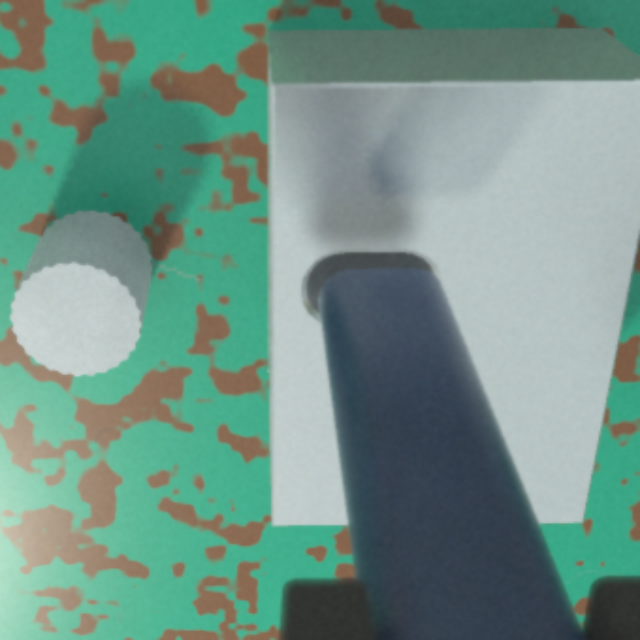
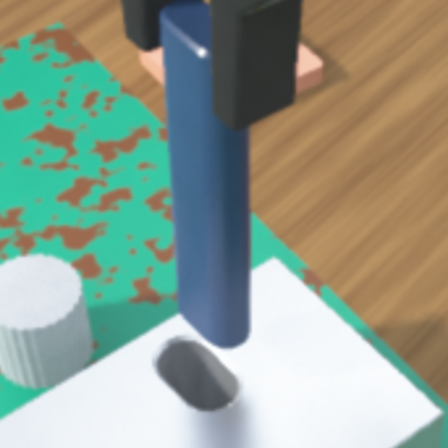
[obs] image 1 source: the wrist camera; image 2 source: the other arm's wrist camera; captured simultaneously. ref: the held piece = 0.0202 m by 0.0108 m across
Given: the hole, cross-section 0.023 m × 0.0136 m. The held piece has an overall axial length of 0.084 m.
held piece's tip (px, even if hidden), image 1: [380, 297]
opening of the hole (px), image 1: [371, 289]
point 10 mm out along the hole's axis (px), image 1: [378, 317]
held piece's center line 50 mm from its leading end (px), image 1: [431, 488]
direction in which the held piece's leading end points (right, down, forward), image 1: [0.00, -0.44, 0.90]
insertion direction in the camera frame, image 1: [-0.01, -0.48, 0.88]
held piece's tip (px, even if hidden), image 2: [214, 321]
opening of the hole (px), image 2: [197, 372]
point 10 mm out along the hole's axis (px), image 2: [194, 346]
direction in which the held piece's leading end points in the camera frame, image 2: [-0.11, 0.67, 0.73]
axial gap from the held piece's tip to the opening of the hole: 13.8 mm
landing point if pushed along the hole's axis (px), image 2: [217, 358]
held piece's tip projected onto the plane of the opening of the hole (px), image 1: [371, 259]

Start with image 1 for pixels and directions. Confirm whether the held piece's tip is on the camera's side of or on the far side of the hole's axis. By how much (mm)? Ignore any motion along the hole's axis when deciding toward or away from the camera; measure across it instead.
camera's side, 5.9 mm

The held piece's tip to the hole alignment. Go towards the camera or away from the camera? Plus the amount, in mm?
away, 5.9 mm

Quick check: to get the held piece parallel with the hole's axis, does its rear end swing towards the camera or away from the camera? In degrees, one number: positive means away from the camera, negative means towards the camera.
2

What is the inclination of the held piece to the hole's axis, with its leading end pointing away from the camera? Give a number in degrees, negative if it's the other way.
2
